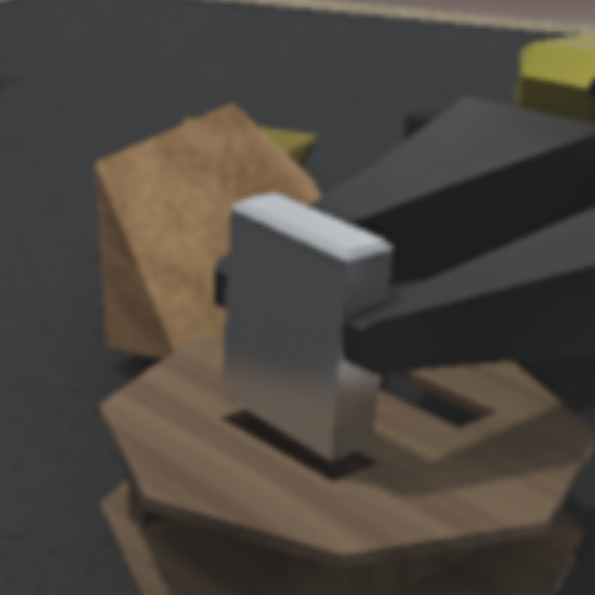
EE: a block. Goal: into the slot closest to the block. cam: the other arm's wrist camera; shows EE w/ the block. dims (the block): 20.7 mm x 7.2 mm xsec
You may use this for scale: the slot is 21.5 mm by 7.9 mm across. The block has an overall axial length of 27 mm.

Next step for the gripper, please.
It's lined up and straight, so slide it straight in.
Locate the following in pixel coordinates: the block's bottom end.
[294, 423]
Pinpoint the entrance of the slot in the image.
[296, 439]
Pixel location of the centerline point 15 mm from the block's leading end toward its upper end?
[302, 315]
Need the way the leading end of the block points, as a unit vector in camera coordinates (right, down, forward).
[-0.05, 0.92, 0.39]
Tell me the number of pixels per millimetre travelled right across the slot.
7.9
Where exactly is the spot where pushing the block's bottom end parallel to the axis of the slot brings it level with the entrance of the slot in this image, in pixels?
[294, 439]
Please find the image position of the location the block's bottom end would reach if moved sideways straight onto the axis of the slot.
[297, 423]
